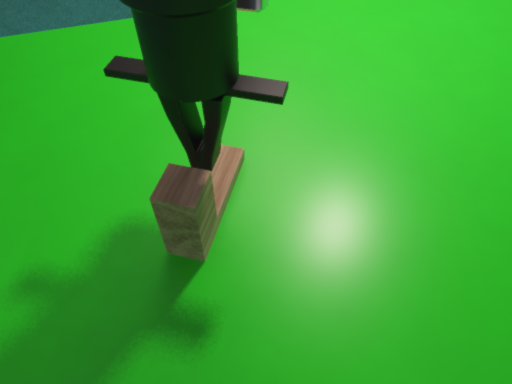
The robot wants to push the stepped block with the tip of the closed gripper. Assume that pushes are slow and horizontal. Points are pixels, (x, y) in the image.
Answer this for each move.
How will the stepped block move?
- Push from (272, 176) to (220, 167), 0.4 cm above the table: It slides, and turns counterclockwise by about 20° (seen from above).
